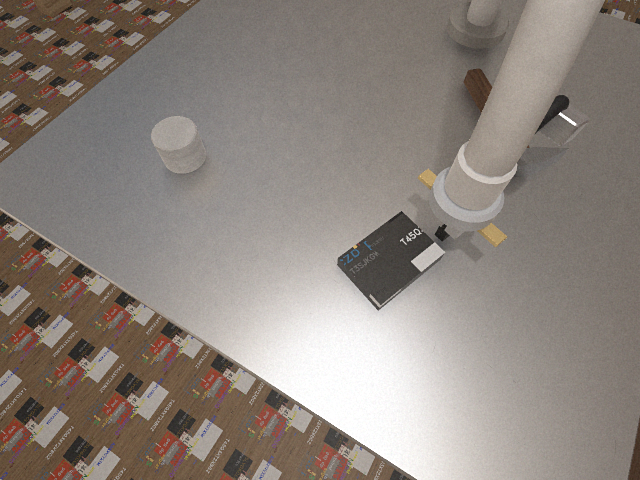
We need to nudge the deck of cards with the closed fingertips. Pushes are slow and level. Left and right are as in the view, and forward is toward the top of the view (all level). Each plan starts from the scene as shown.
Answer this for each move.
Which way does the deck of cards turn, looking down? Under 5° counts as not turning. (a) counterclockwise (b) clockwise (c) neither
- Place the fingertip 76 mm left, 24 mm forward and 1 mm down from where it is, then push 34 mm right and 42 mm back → b
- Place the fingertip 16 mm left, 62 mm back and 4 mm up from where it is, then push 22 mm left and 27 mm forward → a
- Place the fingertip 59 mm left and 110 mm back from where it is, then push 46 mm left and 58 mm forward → b
